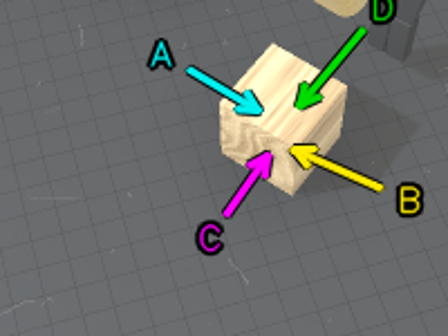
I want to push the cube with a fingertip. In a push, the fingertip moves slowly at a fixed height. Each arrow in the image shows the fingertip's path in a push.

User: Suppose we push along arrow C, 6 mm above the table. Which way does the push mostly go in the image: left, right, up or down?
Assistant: up

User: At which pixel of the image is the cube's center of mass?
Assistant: (282, 120)

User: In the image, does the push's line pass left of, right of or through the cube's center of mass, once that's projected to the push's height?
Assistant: Through it

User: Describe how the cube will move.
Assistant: It slides along with almost no turn.
